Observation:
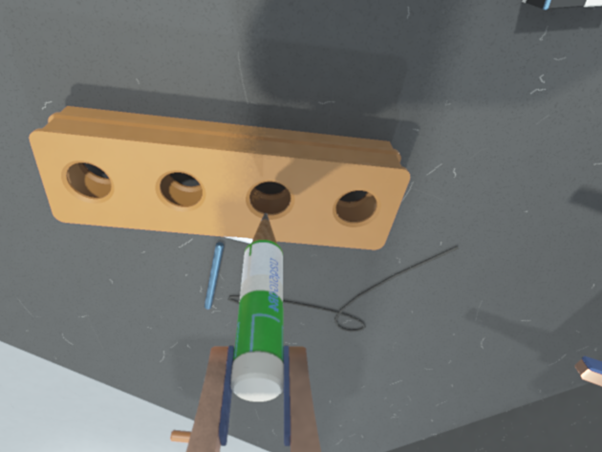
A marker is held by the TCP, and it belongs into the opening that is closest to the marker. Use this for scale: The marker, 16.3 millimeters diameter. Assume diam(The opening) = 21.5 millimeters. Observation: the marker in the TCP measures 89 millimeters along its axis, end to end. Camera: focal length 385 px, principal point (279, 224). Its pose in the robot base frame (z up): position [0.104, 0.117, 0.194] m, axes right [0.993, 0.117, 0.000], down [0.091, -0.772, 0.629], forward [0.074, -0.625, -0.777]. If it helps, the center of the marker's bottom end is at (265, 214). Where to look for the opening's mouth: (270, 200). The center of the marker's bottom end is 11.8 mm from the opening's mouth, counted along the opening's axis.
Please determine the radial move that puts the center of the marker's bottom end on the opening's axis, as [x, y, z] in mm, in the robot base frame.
[2.0, 0.1, 0.0]
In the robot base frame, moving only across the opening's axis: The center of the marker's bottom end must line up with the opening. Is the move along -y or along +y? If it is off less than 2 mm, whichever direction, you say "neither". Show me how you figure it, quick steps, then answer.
Move right ≈ 2.1 mm, along [1.00, 0.07, 0.00]
Move to the far side ≈ 0.1 mm, along [0.07, -1.00, 0.00]
y: 2.1 × 0.07 + 0.1 × -1.0 = 0.0 mm
=> neither
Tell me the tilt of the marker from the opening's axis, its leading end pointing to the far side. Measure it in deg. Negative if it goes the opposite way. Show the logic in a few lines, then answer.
If it were straight, the marker would be seen about 38° from end-on
It's seen about 38° from end-on
Its rear end leans 38 - 38 = 0°
=> 0
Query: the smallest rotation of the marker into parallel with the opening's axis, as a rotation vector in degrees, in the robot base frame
[0, 0, 0]
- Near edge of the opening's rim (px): (270, 182)
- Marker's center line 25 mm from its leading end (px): (263, 249)
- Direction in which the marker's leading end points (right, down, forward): [0.00, -0.63, 0.78]
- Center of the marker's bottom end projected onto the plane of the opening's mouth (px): (266, 200)
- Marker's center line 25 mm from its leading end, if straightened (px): (264, 249)
